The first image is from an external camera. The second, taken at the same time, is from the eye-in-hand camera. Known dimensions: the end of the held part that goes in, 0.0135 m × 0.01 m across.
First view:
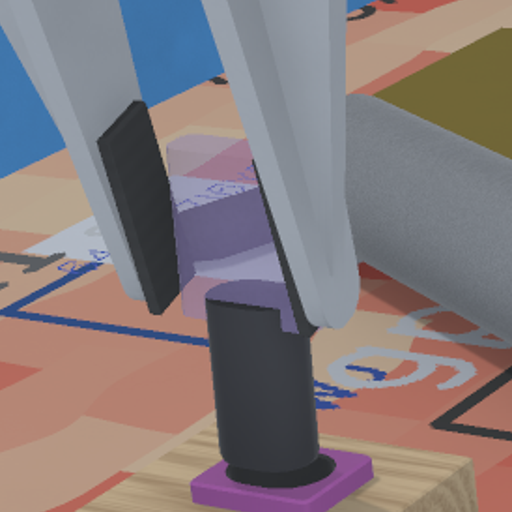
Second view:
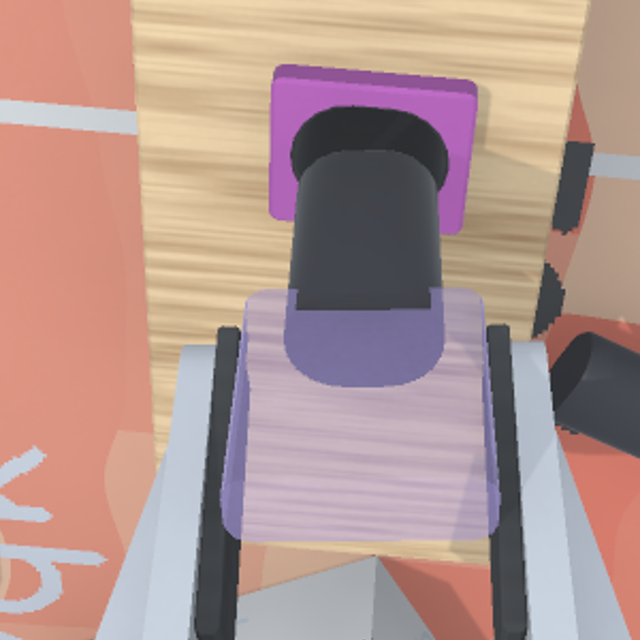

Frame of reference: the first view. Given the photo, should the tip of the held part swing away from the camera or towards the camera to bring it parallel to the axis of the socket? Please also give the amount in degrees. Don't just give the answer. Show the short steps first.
If it were straight, the held part would be seen about 67° from end-on
It's seen about 66° from end-on
Its tail end leans 67 - 66 = 1° towards the camera, so its tip points away from the camera
Answer: 1° towards
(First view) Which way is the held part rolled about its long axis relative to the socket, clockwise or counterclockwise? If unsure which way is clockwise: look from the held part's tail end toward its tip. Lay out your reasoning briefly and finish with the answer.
Across its tip, its midline runs from (228, 448) to (311, 462)
Matched to the socket, that would run from (230, 447) to (309, 463)
So it's rolled about 5° counterclockwise
Answer: Counterclockwise
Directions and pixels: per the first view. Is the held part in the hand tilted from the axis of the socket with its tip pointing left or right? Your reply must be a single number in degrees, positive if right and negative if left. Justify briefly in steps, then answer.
Tip at (270, 455)
30 mm back along its center line: (250, 240)
If it were straight, that would be at (240, 240)
The difference has a component of 10.1 px right
At about 7.93 px/mm, that's 10.1 / 7.93 = 1.3 mm
Its tail end leans asin(1.3 / 30) = 2° that way, so its tip points left
Answer: -2
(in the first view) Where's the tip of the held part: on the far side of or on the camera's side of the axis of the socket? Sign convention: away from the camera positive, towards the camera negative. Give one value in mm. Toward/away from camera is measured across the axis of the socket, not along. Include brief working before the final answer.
The first view: tip at (270, 455), socket at (280, 468)
The second view: tip at (367, 193), socket at (369, 161)
Let g be the gap along the axis, d the offset away from the first view's camera, and s the offset to the right in the first view
s ≈ -1.2 mm
In the first view it looks 1.9 mm out along the axis: 0.92 g + 0.4 d = 1.9
In the second view it looks 3.0 mm out along the axis: 0.53 g - 0.65 d - 0.55 s = 3.0
Solving: g = 2.7 mm, d = -1.4 mm
Answer: -1.4
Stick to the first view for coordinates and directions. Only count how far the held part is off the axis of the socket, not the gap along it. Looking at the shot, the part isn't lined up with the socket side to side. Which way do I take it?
Right
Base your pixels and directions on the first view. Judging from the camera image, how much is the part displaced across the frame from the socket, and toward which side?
1.2 mm toward the left
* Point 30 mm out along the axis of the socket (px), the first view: (251, 255)
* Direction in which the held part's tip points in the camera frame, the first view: [0.02, 0.91, 0.40]
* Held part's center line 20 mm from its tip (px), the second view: (364, 322)
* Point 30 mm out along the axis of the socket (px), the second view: (349, 362)
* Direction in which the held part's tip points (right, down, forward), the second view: [0.00, -0.65, 0.76]
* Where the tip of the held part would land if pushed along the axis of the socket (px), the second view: (368, 178)
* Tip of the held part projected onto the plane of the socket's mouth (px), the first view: (272, 473)
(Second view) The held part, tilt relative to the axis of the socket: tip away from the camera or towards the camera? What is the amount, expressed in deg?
1° away
